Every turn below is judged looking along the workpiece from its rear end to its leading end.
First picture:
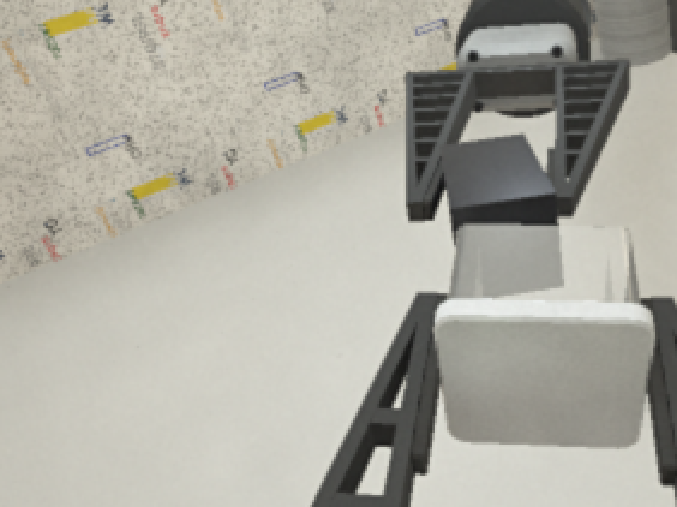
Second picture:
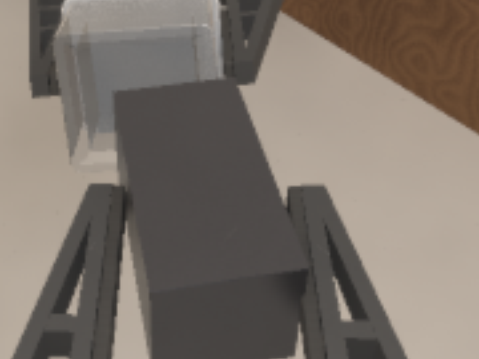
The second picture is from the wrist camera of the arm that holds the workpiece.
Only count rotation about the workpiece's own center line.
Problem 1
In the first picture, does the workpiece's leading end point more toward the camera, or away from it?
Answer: Toward
